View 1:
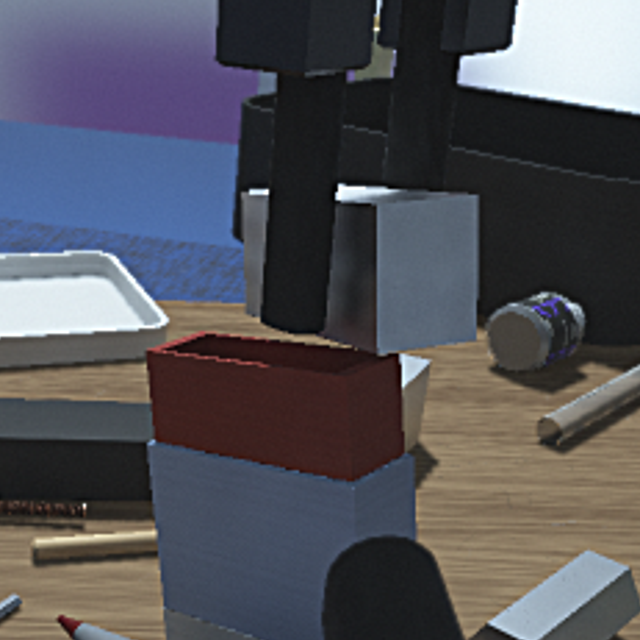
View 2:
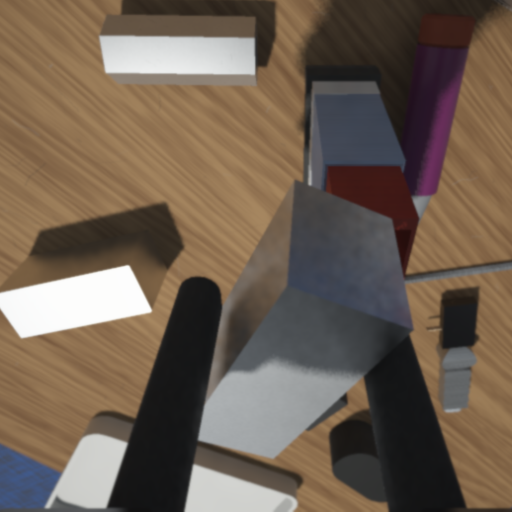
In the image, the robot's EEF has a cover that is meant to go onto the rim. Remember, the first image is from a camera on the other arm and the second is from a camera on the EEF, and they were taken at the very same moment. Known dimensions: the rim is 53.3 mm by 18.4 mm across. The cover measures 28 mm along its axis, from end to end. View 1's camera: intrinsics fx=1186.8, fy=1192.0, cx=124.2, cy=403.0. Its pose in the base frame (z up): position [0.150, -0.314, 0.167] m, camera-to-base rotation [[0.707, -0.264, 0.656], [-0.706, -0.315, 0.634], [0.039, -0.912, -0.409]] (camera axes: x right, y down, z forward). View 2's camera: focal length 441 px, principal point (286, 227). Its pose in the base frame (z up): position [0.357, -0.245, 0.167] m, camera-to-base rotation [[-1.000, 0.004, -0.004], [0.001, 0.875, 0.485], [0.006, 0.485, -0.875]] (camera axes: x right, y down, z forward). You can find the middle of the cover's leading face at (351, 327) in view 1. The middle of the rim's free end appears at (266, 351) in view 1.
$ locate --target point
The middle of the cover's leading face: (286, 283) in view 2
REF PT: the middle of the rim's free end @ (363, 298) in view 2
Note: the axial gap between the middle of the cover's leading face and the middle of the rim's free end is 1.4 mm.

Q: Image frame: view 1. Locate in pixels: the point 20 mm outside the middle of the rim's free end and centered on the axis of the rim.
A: (259, 256)

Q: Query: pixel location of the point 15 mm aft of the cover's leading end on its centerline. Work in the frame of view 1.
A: (350, 257)

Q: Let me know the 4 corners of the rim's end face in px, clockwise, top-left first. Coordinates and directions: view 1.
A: (145, 350), (200, 331), (400, 353), (346, 376)

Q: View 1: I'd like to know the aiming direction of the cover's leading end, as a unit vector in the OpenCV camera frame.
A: [0.06, 0.97, 0.24]

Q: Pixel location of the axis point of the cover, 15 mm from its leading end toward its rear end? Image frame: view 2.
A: (282, 334)

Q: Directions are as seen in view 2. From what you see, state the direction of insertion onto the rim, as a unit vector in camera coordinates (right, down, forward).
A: [-0.01, -0.65, 0.76]

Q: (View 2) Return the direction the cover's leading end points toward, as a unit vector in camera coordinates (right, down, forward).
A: [0.05, -0.65, 0.76]

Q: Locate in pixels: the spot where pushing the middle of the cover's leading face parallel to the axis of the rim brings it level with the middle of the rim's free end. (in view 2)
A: (286, 279)

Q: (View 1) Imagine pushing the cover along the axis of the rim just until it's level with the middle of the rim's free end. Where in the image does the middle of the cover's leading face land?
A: (351, 333)

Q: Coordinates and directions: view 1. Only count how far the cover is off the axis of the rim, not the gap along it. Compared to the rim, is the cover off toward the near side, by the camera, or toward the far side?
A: Toward the far side, 11.1 mm.

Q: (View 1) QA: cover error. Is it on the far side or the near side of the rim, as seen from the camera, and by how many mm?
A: Far side, 11.1 mm

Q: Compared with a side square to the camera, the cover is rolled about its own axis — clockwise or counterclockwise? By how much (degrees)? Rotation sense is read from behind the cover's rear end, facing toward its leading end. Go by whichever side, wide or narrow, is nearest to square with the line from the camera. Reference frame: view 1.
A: 31° counterclockwise

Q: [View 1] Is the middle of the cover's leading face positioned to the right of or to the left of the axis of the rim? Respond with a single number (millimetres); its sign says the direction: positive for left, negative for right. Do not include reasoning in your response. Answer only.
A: -18.0

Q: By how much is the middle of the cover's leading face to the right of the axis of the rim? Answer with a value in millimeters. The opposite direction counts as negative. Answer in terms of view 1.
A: 18.0

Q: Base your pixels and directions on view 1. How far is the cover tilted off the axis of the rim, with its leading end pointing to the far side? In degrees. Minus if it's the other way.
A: -3

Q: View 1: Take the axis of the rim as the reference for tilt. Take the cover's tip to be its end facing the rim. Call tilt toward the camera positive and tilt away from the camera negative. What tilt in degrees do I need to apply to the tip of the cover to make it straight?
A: -3°

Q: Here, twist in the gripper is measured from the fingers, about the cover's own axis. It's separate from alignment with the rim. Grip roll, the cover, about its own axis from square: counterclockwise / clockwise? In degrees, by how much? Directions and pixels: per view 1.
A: 24° clockwise

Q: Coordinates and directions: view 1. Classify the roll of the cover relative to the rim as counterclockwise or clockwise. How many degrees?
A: 24° clockwise

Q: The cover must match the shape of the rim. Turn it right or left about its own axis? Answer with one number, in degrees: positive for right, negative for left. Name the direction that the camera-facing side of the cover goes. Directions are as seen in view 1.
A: 24

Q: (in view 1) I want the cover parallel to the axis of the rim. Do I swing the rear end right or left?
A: left

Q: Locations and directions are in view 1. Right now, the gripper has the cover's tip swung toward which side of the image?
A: Left

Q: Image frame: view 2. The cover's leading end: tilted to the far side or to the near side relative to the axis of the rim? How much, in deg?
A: 1° to the far side
